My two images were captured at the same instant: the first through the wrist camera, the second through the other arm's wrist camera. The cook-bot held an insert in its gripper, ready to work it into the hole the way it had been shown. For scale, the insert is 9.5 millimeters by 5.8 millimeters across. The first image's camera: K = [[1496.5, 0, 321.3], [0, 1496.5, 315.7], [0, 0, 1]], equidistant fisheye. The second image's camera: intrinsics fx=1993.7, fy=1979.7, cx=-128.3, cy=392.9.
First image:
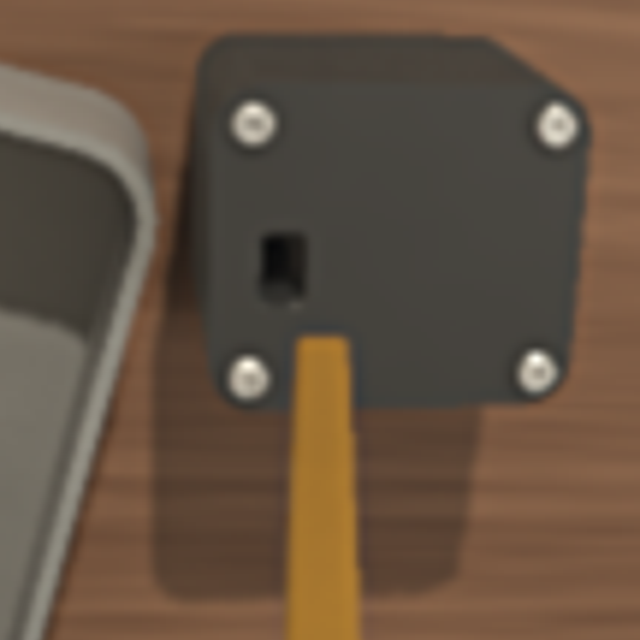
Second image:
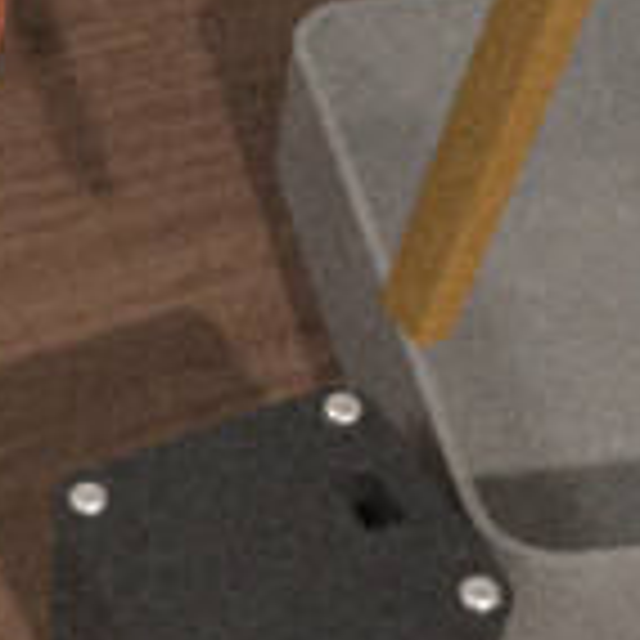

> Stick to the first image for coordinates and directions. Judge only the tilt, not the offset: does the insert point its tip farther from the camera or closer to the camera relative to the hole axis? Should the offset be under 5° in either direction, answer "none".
none
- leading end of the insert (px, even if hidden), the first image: x=321, y=375
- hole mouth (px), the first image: x=283, y=269
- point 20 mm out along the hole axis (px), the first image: x=300, y=319
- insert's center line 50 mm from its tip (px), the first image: x=321, y=601
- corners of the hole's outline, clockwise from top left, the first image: x=260, y=233, x=308, y=233, x=305, y=303, x=258, y=304
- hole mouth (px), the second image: x=370, y=498
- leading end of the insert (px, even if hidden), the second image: x=413, y=321
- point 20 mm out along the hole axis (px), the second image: x=392, y=411
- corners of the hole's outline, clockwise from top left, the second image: x=332, y=480, x=371, y=466, x=409, y=517, x=369, y=532
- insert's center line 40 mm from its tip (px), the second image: x=510, y=77
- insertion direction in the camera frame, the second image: [0.04, 0.64, 0.76]
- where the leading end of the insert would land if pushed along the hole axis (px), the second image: x=369, y=499
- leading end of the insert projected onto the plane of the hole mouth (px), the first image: x=284, y=268
